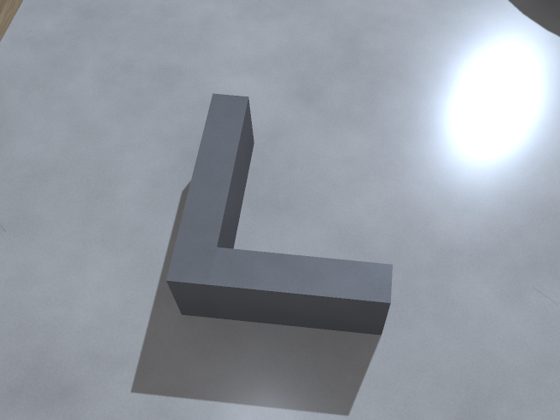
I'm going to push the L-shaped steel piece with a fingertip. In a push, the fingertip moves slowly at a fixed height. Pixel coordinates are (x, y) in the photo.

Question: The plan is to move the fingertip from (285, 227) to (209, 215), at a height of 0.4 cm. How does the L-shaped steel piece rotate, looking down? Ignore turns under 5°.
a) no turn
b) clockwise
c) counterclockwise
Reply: c
